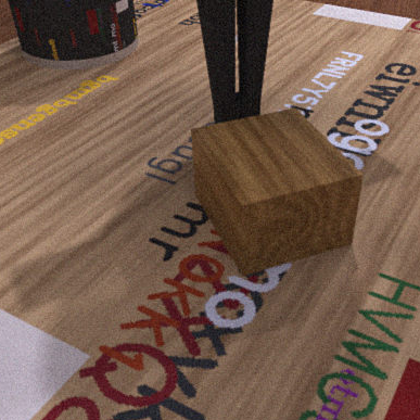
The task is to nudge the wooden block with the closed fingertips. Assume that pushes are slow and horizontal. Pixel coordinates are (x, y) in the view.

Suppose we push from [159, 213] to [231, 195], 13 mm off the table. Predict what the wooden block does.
It slides along with almost no turn.
